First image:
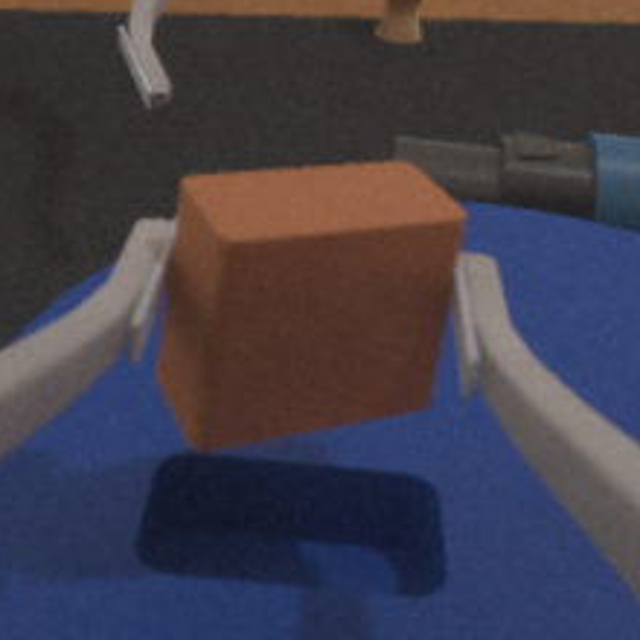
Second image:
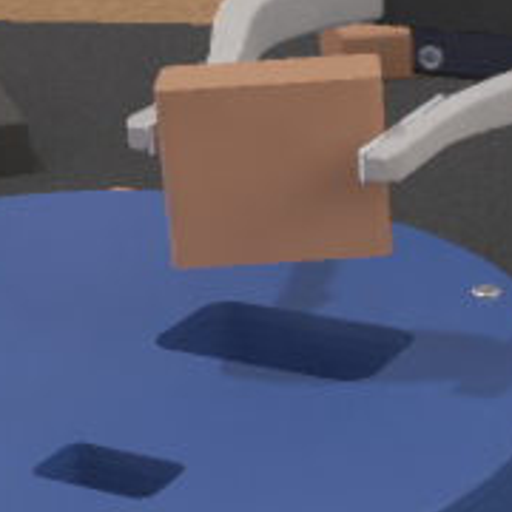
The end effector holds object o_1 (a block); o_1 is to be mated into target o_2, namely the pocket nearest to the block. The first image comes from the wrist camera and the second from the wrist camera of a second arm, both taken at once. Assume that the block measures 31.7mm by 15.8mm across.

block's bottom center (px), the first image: (294, 389)
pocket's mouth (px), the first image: (295, 520)
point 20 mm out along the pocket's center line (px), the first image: (311, 377)
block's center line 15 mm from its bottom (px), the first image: (312, 280)
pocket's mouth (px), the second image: (284, 338)
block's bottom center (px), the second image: (282, 245)
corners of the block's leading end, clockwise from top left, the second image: (180, 235), (387, 222), (391, 255), (171, 269)
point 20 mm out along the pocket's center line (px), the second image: (279, 214)
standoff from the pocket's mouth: 16.4 mm
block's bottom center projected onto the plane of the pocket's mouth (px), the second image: (287, 346)
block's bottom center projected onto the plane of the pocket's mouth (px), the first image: (281, 504)
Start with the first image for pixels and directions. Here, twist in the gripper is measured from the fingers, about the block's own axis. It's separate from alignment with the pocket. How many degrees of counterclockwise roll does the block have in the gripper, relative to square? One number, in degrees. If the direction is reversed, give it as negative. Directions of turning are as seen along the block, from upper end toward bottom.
+28.2
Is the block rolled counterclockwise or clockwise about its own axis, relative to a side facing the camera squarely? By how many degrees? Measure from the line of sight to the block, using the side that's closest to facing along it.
29.7° counterclockwise
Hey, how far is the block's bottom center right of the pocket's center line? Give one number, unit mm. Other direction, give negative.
-1.9
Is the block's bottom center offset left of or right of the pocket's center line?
left
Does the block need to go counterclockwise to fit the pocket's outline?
No
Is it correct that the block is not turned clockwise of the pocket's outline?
Yes
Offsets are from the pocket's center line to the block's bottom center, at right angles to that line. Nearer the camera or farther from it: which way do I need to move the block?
Nearer the camera.
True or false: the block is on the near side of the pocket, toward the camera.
False
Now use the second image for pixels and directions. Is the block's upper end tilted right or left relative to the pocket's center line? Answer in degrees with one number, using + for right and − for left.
-2.1
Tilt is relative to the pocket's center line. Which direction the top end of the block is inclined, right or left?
It is inclined to the left.
